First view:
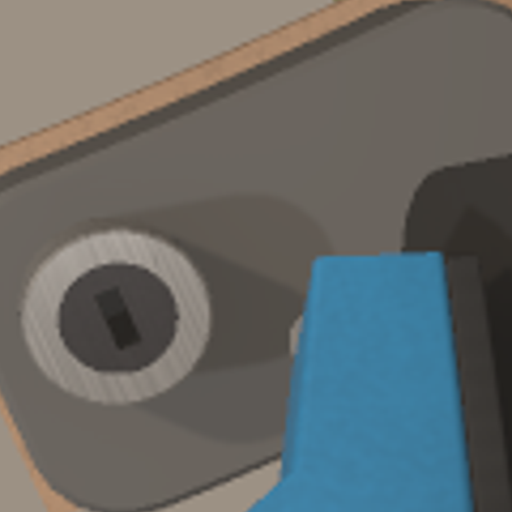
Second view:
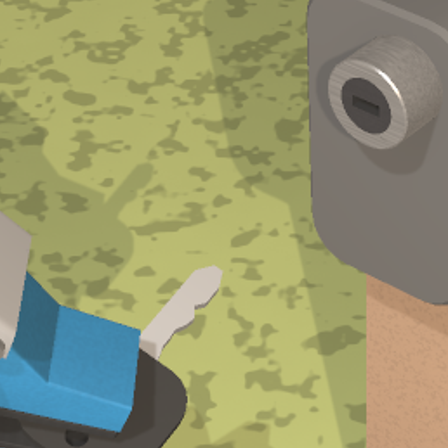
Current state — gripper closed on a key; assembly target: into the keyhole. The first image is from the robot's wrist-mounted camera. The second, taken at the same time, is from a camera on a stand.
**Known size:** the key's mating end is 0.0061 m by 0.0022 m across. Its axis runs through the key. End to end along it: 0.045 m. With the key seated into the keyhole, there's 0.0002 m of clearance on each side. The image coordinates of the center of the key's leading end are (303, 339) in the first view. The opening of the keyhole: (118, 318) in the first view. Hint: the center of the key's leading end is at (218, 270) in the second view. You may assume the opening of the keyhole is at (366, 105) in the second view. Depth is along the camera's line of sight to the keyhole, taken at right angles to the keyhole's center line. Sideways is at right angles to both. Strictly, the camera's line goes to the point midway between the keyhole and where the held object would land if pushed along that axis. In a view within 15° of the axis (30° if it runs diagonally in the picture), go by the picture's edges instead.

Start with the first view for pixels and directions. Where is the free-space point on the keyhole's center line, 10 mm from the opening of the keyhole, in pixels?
(125, 334)

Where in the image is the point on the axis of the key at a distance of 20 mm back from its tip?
(418, 340)

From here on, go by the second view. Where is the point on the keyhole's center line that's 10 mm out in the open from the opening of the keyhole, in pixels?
(333, 129)

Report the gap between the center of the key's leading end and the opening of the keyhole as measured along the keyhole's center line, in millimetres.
44.0

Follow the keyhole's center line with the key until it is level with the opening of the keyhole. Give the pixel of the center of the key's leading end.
(367, 158)

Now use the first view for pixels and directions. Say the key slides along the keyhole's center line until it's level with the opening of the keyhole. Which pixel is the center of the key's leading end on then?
(230, 268)

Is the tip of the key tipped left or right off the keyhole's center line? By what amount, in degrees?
14 deg left

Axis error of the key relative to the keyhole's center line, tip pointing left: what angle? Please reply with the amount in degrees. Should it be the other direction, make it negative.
14

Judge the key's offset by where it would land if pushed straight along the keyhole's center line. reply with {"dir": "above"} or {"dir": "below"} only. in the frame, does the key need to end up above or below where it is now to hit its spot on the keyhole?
{"dir": "below"}

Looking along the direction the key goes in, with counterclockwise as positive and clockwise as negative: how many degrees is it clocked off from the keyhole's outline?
-24°

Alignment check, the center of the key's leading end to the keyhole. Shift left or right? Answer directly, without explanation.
Left

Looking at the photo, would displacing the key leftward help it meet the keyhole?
Yes

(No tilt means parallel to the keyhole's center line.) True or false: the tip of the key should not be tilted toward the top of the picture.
False

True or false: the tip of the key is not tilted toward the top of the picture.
True

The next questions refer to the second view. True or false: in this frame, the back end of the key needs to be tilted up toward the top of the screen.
True

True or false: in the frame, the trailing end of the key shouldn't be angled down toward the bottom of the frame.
True
